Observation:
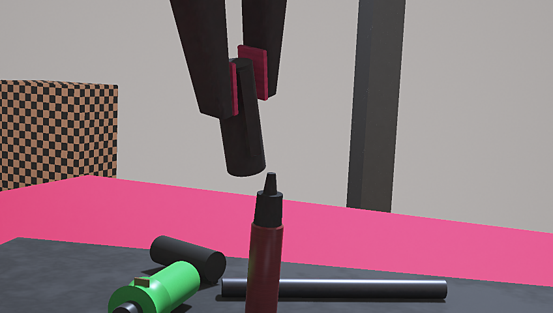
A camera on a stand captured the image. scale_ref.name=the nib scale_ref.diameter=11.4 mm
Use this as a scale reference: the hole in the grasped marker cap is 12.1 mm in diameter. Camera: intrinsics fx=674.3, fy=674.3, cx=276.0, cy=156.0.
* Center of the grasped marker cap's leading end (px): (246,168)
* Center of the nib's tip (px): (271,173)
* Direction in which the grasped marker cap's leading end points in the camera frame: [0.11, 0.91, 0.39]
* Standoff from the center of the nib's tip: 3.0 mm
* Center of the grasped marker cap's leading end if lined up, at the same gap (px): (272,165)
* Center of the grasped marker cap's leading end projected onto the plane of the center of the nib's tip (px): (246,176)

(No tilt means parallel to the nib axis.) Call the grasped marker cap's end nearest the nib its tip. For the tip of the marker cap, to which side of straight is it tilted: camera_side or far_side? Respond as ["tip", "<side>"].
["tip", "far_side"]

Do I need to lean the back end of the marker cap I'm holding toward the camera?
No.

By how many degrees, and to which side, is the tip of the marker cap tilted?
10.8° to the right

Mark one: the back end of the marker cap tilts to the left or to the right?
left

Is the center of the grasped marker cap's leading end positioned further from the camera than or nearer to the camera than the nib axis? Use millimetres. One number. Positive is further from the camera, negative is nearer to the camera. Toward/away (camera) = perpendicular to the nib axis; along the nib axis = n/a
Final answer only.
-8.6

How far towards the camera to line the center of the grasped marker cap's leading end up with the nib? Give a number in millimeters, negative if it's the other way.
-8.6
